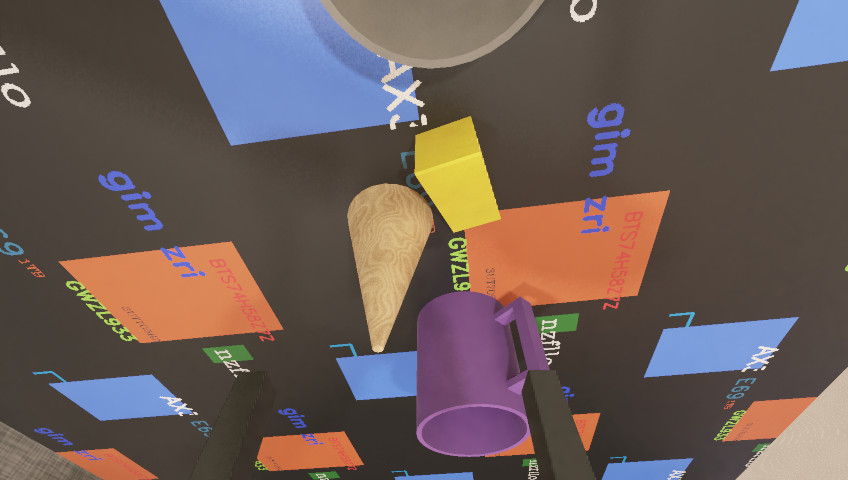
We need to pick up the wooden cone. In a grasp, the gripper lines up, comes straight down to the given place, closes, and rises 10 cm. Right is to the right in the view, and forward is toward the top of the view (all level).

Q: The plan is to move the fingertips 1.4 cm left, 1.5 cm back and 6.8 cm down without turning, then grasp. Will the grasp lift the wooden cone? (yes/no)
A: no

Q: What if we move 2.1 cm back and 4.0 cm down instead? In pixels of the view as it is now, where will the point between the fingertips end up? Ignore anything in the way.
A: (404, 324)

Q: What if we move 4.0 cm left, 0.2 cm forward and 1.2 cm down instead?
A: (286, 349)
